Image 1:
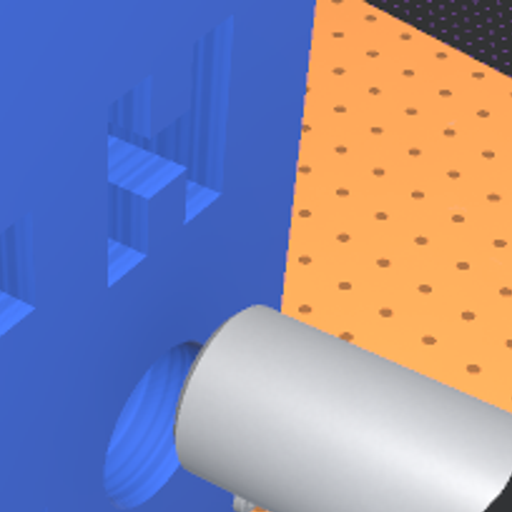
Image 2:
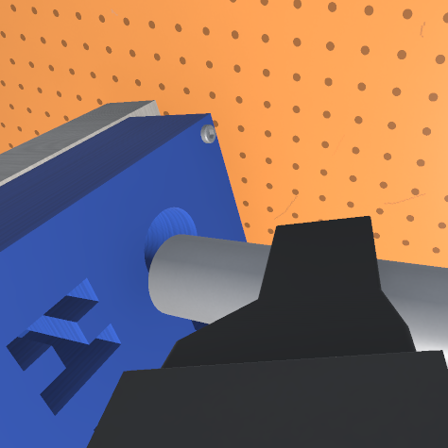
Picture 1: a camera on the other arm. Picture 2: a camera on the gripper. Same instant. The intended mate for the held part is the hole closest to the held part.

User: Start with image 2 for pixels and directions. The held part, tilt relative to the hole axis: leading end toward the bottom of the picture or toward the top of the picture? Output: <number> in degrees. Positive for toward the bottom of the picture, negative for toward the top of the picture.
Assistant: -2
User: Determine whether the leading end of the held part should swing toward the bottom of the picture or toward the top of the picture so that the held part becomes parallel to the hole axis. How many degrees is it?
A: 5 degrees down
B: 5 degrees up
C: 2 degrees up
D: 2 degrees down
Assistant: D
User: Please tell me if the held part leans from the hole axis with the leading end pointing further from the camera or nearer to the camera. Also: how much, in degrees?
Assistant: Further, 1 degree
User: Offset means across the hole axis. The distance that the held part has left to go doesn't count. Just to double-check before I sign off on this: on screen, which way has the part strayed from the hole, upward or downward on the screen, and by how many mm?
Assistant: Downward, 8 mm
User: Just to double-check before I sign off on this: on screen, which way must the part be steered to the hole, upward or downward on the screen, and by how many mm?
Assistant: Upward, 8 mm
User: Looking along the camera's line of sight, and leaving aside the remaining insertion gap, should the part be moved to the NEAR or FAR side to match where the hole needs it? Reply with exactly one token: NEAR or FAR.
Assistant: FAR
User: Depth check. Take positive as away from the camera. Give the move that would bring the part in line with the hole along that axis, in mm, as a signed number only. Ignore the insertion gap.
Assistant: +9
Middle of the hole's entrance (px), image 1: (159, 427)
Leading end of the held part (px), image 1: (220, 387)
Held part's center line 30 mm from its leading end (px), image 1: (419, 480)
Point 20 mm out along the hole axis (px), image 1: (278, 487)
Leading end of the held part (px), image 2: (174, 273)
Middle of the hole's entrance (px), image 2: (173, 246)
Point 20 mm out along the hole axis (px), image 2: (225, 252)
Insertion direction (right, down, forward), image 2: [-0.91, -0.06, 0.42]
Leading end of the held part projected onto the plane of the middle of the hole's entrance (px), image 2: (148, 270)
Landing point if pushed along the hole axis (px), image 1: (161, 358)
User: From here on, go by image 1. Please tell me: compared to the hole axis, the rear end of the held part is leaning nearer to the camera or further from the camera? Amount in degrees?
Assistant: Nearer, 2 degrees
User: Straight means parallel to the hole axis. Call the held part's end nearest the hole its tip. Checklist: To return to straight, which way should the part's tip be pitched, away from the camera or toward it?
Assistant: The tip should be pitched 2° toward the camera.
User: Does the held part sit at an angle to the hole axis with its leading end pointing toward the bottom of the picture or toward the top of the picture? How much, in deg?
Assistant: Down, 1 degree
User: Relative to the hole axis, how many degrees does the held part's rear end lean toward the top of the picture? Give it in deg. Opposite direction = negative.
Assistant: 1
